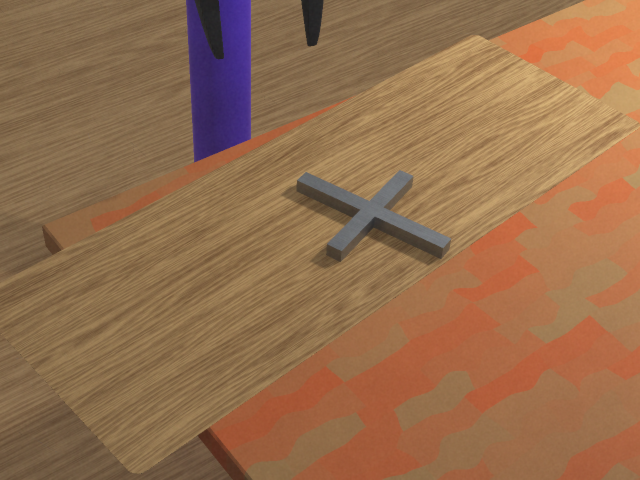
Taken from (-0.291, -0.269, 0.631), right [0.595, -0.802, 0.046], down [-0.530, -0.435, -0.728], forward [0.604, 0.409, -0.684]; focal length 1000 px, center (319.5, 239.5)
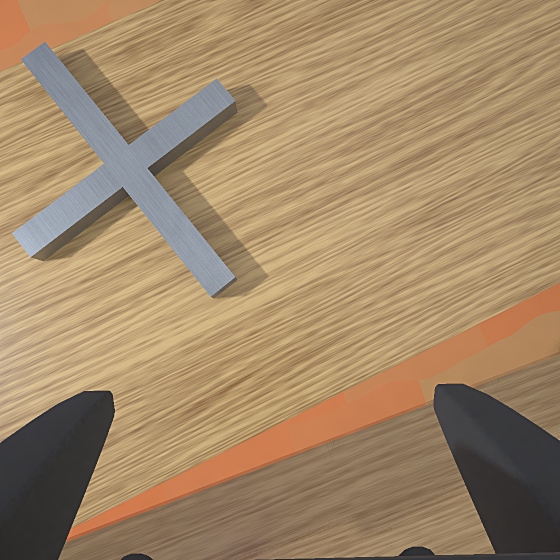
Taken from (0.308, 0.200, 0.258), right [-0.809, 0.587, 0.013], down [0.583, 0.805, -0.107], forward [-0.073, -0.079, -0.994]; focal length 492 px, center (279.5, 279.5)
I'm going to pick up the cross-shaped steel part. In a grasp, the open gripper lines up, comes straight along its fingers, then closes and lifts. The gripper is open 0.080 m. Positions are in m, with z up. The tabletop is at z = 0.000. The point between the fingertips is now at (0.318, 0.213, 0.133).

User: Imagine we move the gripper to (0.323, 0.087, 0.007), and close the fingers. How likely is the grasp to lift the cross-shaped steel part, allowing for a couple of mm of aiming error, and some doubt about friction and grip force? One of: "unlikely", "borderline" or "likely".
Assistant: unlikely

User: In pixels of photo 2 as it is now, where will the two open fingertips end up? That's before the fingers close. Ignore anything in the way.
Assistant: (47, 175) and (200, 173)

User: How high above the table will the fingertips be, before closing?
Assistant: 0.007 m
